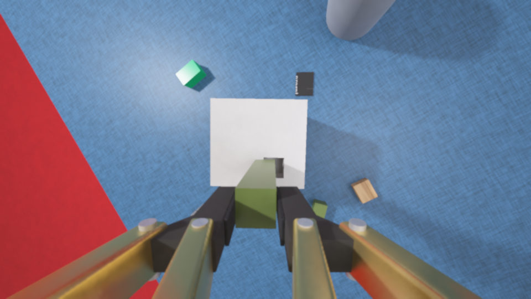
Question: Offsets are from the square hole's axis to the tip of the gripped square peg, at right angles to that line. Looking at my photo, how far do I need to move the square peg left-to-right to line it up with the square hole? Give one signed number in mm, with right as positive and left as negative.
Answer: +7.4 mm

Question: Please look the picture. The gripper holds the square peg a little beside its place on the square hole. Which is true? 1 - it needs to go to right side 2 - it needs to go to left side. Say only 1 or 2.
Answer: 1

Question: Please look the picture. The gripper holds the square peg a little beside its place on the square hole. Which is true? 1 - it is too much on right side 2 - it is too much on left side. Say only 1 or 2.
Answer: 2
